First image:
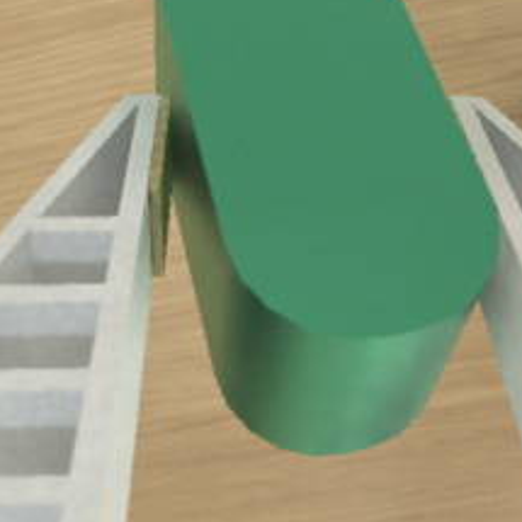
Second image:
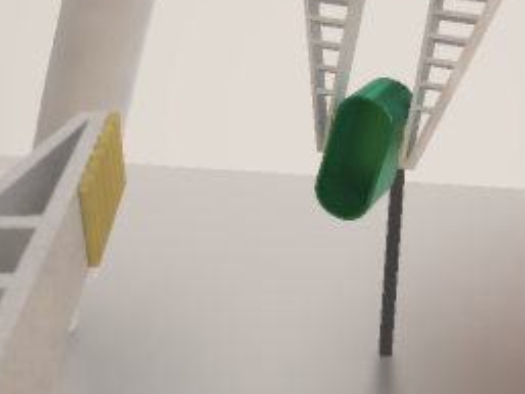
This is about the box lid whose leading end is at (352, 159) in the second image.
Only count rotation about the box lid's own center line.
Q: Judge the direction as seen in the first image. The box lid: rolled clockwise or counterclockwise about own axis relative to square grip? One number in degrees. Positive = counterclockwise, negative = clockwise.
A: 13
